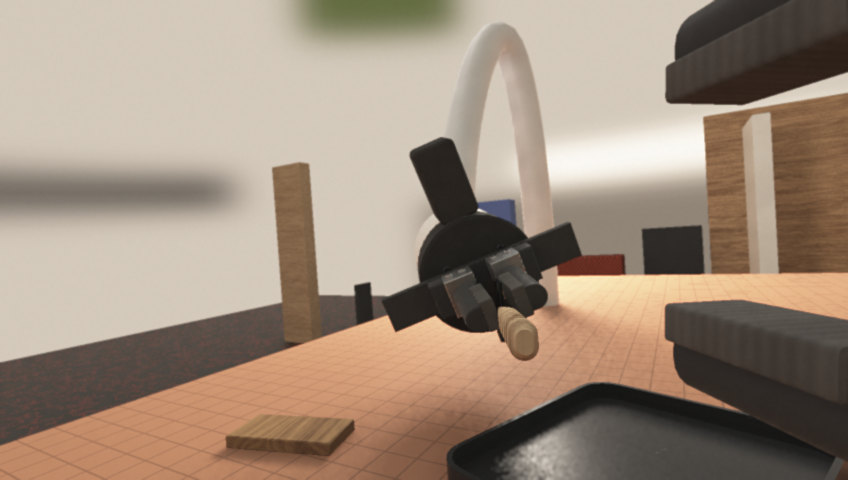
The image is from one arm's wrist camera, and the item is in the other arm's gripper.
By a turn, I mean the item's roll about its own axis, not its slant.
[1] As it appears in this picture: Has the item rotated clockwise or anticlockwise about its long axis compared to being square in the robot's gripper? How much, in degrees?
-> Clockwise, 19°
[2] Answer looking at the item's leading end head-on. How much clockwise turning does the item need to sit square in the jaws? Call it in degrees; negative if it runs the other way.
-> -19
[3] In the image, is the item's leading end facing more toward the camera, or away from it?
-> Toward
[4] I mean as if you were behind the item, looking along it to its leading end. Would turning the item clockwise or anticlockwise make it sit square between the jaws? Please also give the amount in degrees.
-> Clockwise, 19°
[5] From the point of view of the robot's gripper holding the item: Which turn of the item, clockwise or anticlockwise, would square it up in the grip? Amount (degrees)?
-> Clockwise, 19°
